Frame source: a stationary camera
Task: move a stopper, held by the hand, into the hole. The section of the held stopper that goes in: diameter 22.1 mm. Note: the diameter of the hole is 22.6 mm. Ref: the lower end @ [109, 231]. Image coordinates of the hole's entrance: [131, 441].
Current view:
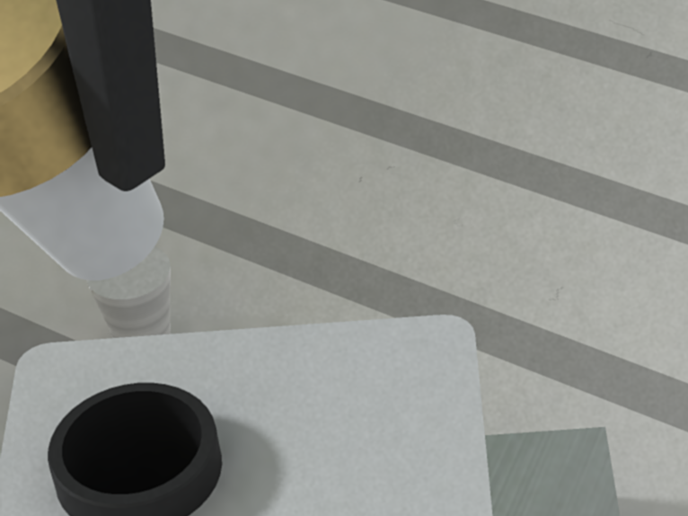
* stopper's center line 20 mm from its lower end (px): [50, 149]
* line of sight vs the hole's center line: 44.2 deg
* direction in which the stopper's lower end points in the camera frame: [0.26, 0.55, 0.79]
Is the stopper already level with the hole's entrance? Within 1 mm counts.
no
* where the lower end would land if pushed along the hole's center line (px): [155, 435]
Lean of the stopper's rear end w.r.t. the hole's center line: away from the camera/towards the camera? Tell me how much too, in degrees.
9.3 deg towards
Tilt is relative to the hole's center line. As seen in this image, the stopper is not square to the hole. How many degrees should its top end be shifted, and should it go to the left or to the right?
15.6 degrees, to the right
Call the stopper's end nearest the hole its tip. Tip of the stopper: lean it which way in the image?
Left
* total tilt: 18.1 deg
